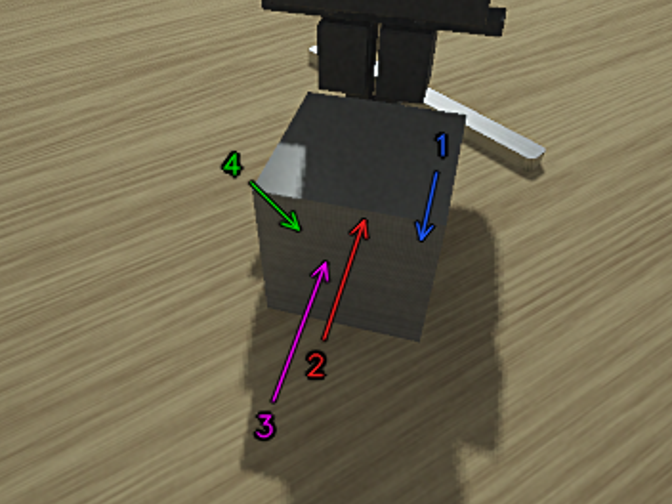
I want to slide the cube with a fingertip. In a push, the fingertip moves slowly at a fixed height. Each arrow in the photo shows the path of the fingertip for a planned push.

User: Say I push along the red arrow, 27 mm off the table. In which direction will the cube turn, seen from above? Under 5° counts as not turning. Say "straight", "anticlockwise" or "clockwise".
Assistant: straight
